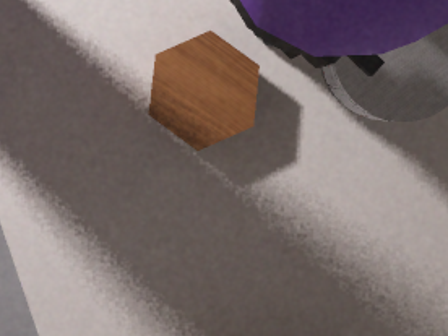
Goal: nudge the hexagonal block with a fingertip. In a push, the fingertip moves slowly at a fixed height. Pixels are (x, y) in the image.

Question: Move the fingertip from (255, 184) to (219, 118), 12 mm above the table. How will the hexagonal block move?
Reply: It slides along with almost no turn.
